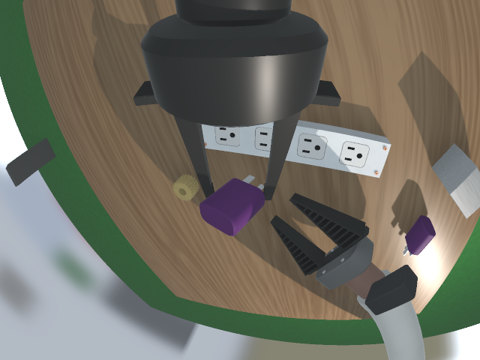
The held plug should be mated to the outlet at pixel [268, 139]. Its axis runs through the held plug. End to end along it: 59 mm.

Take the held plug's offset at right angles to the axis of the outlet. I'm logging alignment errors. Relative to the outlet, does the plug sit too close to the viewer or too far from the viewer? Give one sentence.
It sits too far from the viewer.
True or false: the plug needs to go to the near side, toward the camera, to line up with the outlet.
True
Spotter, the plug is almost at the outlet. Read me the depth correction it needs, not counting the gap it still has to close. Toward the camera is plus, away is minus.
+26.1 mm
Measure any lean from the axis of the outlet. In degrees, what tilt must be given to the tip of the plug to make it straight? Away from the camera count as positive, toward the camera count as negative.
+7°
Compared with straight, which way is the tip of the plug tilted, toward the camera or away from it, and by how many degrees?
Toward the camera, 7°
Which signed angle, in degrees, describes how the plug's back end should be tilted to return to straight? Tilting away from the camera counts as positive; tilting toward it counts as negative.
-7°
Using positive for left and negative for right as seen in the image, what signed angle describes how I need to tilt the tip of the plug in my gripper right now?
18°
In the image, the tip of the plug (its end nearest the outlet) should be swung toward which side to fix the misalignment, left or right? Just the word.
left
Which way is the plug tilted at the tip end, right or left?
Right
